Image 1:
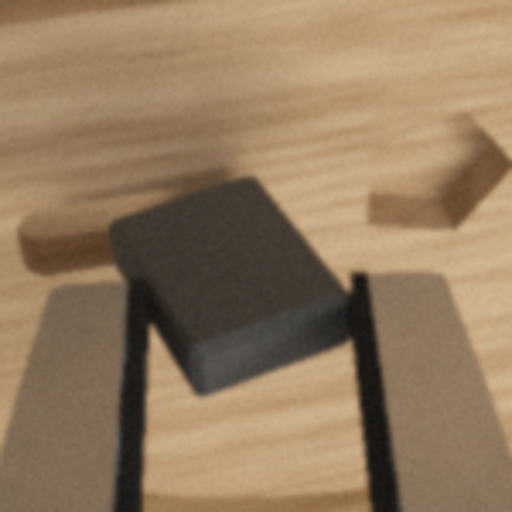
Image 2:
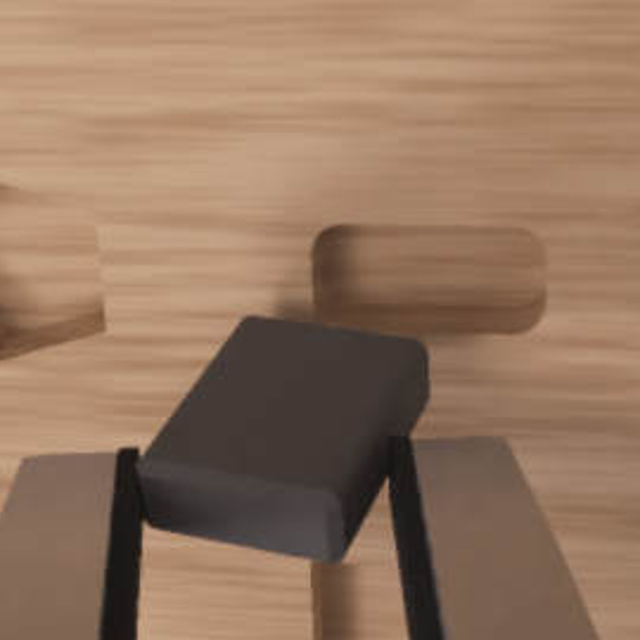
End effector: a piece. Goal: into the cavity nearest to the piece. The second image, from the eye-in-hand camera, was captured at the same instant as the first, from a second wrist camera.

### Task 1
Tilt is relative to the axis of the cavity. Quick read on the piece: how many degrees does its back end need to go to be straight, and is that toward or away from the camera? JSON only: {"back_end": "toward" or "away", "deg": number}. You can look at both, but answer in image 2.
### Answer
{"back_end": "toward", "deg": 10}
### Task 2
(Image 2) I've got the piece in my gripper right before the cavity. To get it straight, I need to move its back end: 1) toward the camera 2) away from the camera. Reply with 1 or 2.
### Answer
1
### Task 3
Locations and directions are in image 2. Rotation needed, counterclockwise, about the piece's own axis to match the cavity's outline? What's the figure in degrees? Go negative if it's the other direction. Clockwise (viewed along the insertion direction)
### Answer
0
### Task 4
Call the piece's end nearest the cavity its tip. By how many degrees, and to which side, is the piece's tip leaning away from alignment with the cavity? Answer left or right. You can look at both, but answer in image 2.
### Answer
11 degrees, right
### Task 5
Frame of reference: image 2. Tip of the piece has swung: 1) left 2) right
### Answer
2
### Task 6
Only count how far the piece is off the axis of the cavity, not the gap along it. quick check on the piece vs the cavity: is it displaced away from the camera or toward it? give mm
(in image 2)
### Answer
away from the camera, 6 mm
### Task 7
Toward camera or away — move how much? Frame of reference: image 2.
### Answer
6 mm toward the camera.
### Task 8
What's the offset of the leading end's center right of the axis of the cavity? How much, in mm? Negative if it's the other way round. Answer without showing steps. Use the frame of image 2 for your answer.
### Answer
-6
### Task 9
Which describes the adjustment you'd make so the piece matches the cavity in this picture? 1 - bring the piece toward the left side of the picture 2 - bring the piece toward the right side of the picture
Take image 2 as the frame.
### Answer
2
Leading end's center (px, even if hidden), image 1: (183, 217)
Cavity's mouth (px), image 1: (112, 232)
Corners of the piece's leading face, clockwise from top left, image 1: (113, 220), (246, 177), (250, 214), (119, 258)
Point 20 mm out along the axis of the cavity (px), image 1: (141, 376)
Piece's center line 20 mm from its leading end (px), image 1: (266, 334)
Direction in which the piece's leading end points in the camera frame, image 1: [-0.44, -0.57, 0.70]
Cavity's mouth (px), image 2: (428, 279)
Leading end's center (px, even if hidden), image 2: (337, 355)
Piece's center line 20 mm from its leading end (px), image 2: (246, 498)
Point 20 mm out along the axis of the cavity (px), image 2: (407, 391)
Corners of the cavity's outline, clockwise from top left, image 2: (309, 223), (547, 226), (545, 335), (314, 329)
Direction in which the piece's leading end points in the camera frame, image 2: [0.37, -0.51, 0.78]
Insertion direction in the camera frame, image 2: [0.16, -0.42, 0.89]
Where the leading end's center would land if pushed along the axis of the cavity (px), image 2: (344, 331)
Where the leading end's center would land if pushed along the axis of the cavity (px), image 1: (175, 187)
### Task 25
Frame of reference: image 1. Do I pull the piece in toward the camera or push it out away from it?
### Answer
Push it out away from the camera, 4 mm.
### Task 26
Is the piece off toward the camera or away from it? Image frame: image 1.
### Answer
toward
